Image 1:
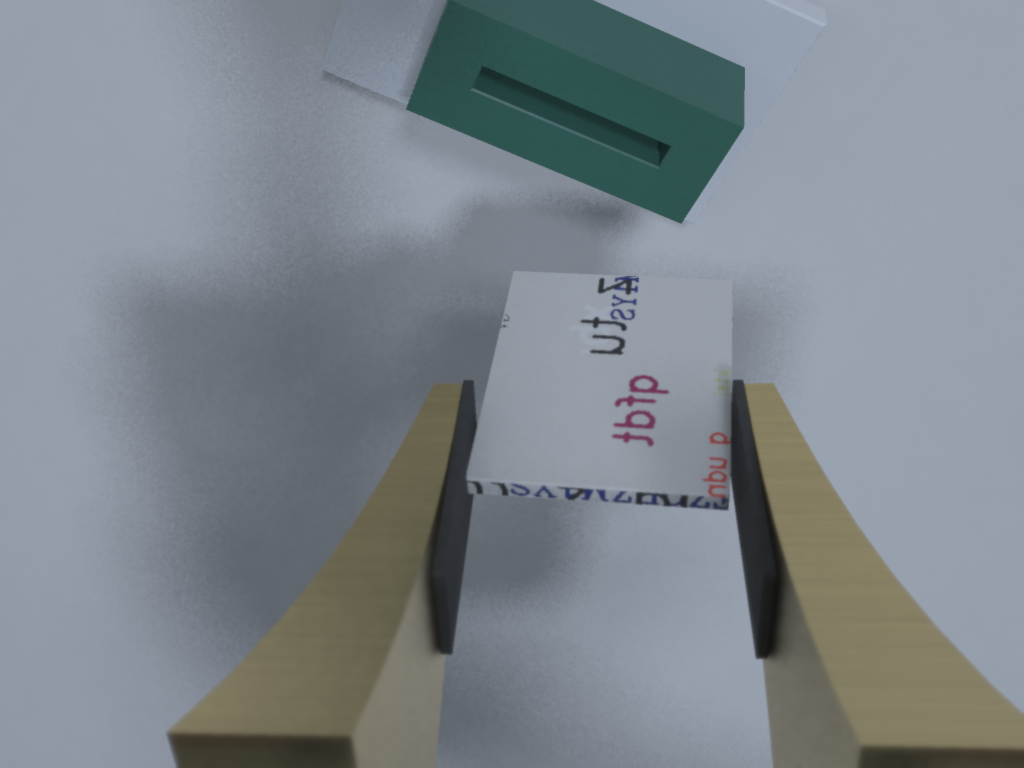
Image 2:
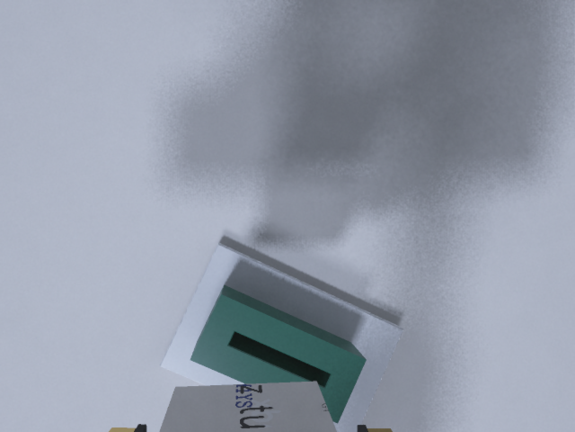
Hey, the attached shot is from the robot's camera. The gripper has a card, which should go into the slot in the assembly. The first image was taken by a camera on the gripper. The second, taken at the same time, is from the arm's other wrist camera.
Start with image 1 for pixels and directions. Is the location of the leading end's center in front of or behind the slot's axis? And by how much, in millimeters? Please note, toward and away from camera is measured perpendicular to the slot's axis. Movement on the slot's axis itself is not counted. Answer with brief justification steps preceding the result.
Image 1: leading end at [622, 282], slot at [572, 118]
Image 2: leading end at [247, 389], slot at [280, 359]
Let g be the gap along the axis, d the offset away from image 1's camera, and s the offset to the right in image 1
s ≈ 8.6 mm
In image 1 it looks 16.4 mm out along the axis: 0.55 g + 0.83 d - 0.04 s = 16.4
In image 2 it looks 3.0 mm out along the axis: 0.34 g - 0.86 d - 0.37 s = 3.0
Solving: g = 25.9 mm, d = 3.0 mm
Final answer: behind, 3.0 mm
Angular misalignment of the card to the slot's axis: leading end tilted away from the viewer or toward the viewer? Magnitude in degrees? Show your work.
Leading end at [622, 282]
30 mm back along its center line: [597, 479]
If it were straight, that would be at [597, 491]
The difference has a component of 11.4 px toward the viewer
At about 6.93 px/mm, that's 11.4 / 6.93 = 1.6 mm
Its rear end leans asin(1.6 / 30) = 3° that way, so its leading end points away from the viewer
Final answer: away, 3°
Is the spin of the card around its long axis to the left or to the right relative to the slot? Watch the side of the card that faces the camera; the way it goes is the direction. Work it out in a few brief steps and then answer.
Across its leading end, its midline runs from [514, 277] to [732, 286]
Matched to the slot, that would run from [522, 240] to [719, 322]
So it's rolled about 25° to the left
Final answer: left
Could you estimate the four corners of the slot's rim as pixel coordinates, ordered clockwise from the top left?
[482, 67], [670, 147], [658, 167], [472, 89]
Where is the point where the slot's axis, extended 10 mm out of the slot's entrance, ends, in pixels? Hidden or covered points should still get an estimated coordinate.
[563, 165]
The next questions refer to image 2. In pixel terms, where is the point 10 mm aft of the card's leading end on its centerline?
[248, 421]
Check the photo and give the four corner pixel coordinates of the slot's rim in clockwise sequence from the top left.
[234, 331], [330, 374], [324, 387], [228, 345]
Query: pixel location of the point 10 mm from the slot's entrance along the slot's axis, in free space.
[284, 376]
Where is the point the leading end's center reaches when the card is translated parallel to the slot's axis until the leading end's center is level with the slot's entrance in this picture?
[245, 343]
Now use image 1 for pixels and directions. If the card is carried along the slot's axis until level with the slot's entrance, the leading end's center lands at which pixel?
[637, 148]
